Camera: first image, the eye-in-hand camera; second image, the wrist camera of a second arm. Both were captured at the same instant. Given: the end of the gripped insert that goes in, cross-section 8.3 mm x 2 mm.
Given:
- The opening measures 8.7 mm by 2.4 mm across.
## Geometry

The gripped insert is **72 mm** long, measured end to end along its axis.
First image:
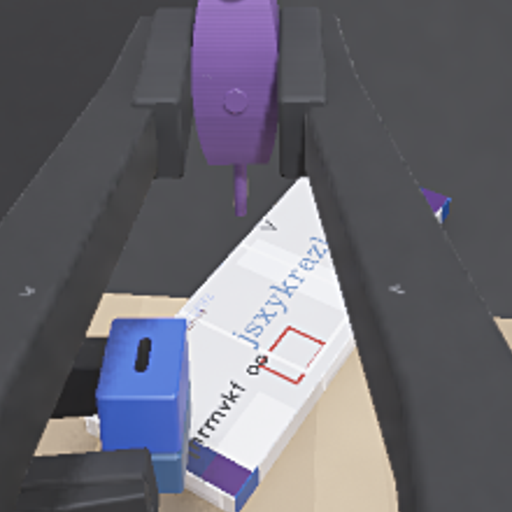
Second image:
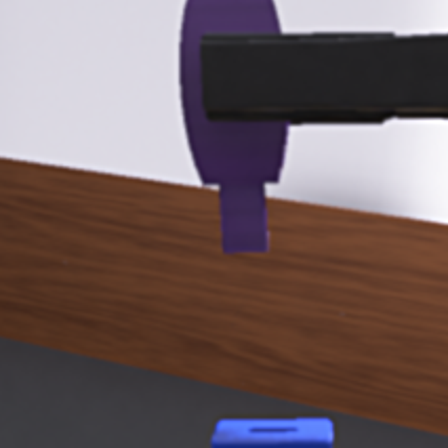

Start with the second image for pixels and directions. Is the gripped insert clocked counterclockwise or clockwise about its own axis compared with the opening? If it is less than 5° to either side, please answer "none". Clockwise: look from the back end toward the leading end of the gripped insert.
none
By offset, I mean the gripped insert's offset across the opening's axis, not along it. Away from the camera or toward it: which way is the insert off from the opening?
away
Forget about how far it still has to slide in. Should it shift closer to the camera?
Yes
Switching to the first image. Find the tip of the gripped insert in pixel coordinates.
(241, 203)
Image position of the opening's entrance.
(143, 354)
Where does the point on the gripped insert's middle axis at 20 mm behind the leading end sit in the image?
(238, 98)
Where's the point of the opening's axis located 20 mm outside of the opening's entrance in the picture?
(135, 262)
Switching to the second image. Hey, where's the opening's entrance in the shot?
(273, 429)
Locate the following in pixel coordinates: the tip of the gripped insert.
(245, 252)
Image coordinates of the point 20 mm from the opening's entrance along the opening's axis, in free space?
(269, 312)
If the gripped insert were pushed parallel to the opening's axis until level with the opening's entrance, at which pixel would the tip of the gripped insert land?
(250, 405)
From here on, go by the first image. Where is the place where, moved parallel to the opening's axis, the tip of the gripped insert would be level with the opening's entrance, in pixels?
(245, 334)
